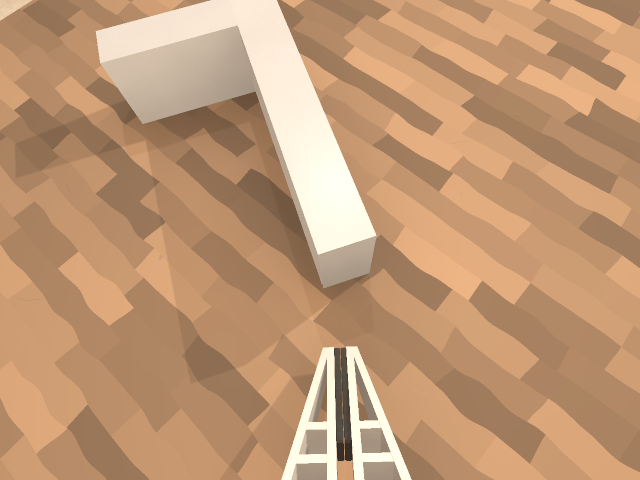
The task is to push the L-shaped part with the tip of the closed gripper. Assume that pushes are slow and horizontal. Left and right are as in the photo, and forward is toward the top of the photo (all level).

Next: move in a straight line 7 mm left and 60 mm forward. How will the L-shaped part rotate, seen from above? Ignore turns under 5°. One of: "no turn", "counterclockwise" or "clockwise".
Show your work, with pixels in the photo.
The push goes from [340, 356] to [318, 196].
In the photo, it goes mostly up.
The center of mass is at [257, 107]. Projected to the push's height, it's at [263, 126].
The push's line passes right of the center of mass.
Pushing up, right of the center of mass, turns it counterclockwise.
Answer: counterclockwise
